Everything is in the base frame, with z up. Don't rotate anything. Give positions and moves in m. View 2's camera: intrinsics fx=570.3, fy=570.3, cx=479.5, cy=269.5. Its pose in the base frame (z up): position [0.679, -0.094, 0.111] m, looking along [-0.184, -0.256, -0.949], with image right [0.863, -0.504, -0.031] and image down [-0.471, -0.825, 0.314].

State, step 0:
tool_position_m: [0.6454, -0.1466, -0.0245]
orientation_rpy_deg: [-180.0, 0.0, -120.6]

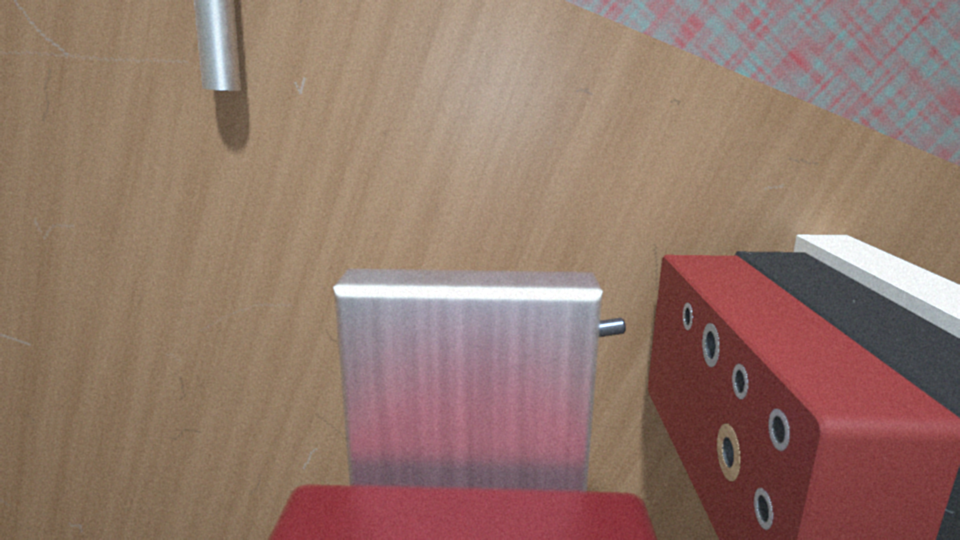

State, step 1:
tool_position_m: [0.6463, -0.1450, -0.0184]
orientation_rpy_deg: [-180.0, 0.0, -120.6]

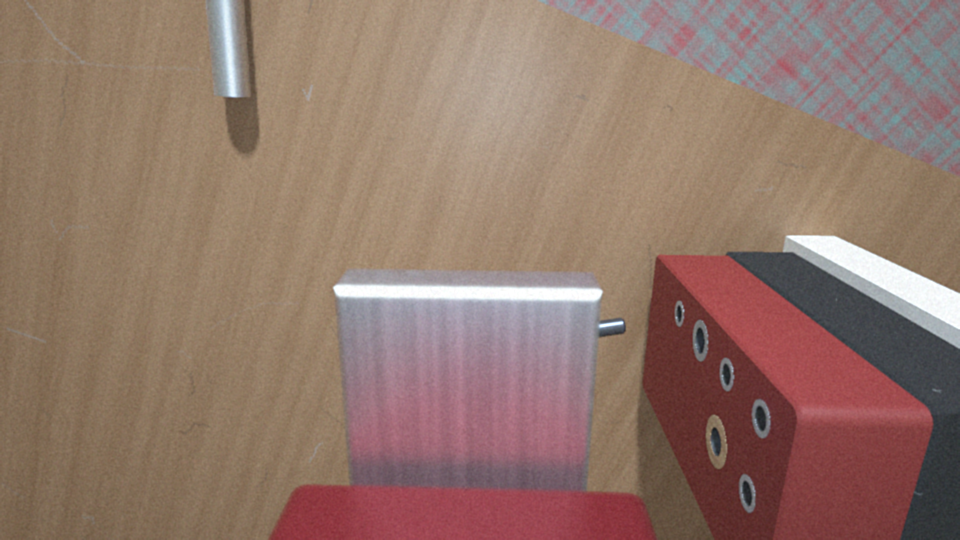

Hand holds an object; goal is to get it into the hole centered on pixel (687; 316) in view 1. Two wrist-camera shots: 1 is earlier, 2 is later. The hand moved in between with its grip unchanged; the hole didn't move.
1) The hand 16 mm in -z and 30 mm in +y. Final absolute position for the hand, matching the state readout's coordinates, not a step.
[0.6463, -0.1150, -0.0344]
